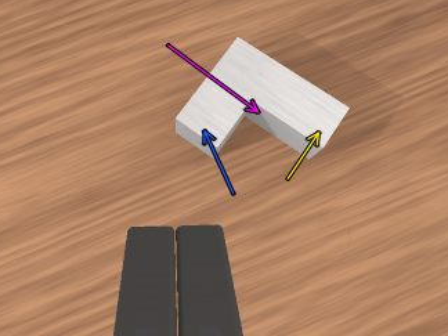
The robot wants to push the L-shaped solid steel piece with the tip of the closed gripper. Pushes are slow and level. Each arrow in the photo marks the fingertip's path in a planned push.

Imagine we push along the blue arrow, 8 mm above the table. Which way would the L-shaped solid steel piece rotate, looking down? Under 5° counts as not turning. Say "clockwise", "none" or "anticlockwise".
clockwise
